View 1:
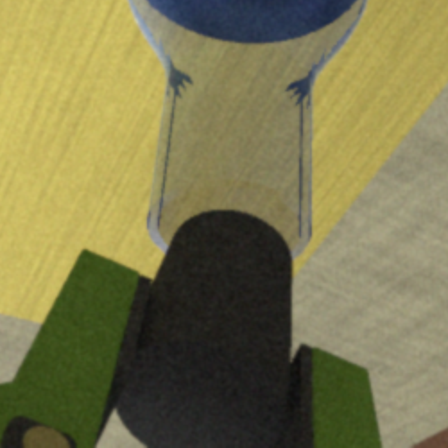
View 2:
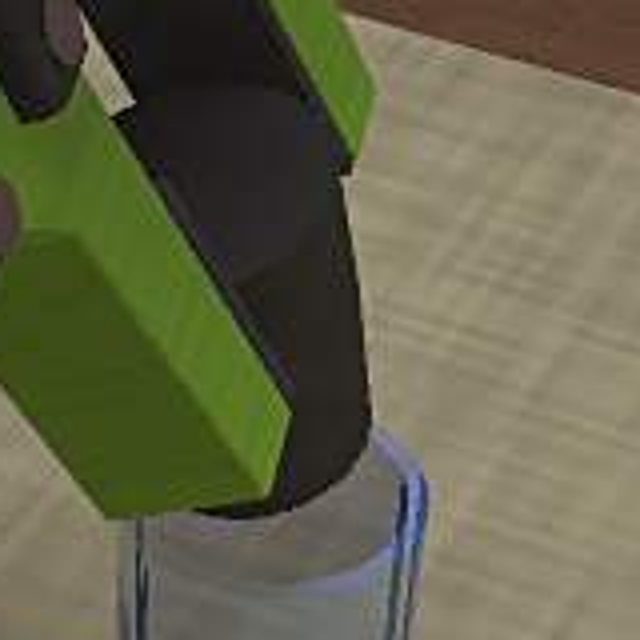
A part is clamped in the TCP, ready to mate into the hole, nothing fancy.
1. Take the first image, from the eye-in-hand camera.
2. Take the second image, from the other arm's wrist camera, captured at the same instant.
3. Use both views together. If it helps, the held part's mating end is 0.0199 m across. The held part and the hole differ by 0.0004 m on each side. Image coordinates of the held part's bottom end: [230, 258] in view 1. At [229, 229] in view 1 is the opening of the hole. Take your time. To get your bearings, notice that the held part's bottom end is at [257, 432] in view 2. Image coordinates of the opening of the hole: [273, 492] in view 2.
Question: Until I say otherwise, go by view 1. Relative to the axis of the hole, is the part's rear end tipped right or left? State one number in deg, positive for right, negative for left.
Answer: -6
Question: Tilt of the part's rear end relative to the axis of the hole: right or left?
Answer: Left
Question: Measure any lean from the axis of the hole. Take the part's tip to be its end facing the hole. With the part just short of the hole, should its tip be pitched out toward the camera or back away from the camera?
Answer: Out toward the camera
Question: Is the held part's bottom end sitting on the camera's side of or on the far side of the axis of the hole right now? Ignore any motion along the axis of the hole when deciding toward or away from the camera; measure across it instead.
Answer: Camera's side
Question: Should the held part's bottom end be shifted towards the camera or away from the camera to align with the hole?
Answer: Away
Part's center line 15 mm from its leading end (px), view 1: [212, 341]
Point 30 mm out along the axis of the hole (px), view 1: [214, 440]
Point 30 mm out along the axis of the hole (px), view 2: [295, 161]
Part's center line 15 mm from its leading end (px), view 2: [216, 290]
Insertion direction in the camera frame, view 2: [0.01, 0.69, 0.72]
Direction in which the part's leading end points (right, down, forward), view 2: [0.26, 0.57, 0.78]
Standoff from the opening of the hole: 6 mm
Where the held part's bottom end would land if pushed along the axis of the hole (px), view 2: [254, 489]
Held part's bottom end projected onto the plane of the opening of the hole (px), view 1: [233, 223]
